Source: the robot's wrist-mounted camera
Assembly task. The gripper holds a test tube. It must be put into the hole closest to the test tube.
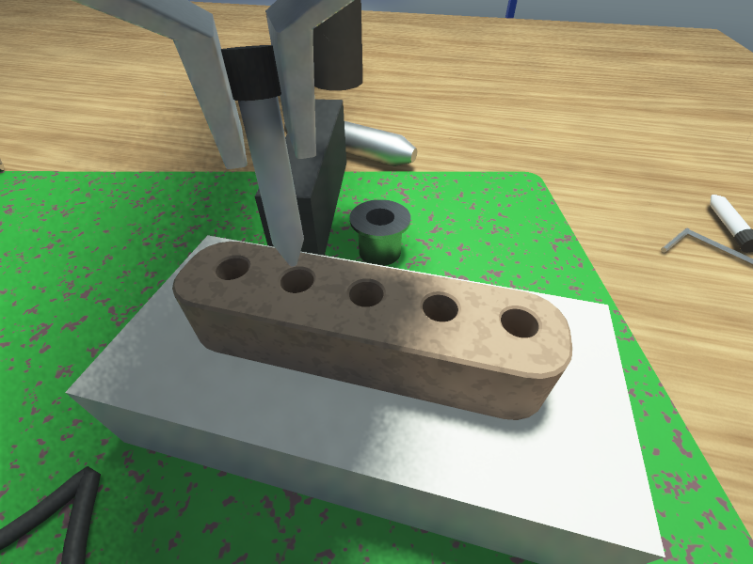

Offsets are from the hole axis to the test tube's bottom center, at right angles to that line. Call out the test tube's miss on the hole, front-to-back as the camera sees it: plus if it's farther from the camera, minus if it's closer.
-4.2 mm
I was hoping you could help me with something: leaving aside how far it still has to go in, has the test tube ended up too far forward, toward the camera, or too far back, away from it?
forward
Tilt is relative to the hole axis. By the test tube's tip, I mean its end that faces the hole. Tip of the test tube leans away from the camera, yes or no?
No
